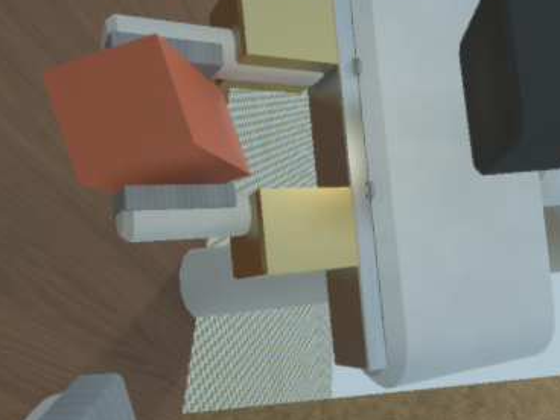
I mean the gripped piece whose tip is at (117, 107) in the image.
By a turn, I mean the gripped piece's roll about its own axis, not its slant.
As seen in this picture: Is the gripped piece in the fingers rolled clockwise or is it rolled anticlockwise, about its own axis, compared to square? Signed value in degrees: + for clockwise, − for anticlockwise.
-14
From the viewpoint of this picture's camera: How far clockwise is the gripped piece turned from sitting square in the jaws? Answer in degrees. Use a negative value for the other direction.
-14
